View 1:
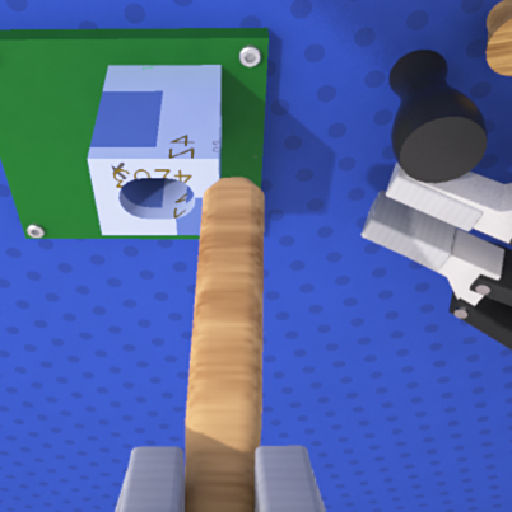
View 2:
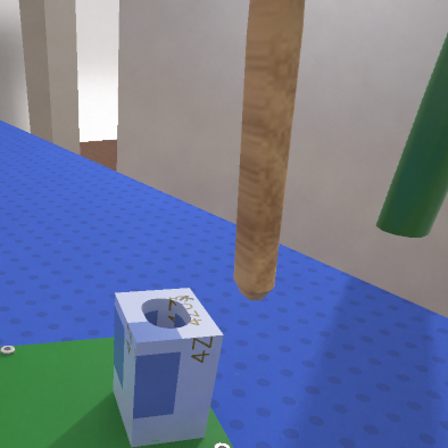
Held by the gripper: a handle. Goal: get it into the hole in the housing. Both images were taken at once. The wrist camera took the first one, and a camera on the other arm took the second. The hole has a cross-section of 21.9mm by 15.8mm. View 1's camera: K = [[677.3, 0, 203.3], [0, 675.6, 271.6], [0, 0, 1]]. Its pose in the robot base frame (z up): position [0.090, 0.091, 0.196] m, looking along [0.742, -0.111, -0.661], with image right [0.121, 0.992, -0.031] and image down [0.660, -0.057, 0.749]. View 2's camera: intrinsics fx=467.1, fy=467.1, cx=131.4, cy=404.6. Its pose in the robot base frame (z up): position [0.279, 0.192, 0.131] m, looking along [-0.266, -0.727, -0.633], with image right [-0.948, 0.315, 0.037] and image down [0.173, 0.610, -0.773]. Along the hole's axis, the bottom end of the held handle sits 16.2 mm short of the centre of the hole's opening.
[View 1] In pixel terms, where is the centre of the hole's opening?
[156, 199]
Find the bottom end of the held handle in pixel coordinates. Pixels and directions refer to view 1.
[234, 184]
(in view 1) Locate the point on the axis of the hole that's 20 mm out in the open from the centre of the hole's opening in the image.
[151, 249]
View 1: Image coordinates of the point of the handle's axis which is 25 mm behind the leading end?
[230, 267]
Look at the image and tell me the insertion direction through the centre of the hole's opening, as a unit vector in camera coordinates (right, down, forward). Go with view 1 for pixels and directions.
[0.03, -0.75, 0.66]
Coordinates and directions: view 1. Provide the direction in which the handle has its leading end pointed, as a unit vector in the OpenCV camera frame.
[0.06, -0.82, 0.57]
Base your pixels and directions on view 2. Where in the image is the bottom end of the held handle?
[252, 294]
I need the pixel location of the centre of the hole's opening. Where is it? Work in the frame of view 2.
[165, 312]
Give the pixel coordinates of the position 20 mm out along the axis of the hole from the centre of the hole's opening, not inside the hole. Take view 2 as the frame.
[170, 257]
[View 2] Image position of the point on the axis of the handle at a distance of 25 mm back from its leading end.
[259, 208]
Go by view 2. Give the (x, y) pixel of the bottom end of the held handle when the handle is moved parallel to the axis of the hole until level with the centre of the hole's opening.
[242, 340]
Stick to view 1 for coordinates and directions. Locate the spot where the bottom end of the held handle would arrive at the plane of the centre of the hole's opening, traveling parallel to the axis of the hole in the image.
[234, 144]
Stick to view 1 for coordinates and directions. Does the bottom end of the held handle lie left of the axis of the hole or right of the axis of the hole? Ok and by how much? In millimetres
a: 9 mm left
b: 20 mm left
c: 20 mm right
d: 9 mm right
c
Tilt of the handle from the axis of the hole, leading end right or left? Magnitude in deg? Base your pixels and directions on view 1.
right, 1°
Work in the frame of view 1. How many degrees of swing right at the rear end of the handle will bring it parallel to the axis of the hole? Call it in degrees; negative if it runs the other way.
1
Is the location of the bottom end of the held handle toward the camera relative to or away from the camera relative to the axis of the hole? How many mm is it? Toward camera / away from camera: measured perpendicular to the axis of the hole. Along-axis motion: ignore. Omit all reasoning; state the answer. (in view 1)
toward, 21 mm
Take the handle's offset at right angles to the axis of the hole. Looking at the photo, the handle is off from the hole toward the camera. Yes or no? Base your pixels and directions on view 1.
Yes
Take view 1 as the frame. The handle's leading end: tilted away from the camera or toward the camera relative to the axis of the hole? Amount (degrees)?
toward, 7°
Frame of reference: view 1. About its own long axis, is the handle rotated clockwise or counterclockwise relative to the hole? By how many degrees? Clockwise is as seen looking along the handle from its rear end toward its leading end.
counterclockwise, 3°
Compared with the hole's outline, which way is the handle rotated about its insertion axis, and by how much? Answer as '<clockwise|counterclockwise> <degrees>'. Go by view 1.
counterclockwise 3
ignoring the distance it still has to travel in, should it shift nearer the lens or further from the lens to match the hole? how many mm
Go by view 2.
further from the lens, 12 mm
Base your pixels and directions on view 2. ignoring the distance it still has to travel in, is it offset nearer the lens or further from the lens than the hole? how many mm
nearer the lens, 12 mm
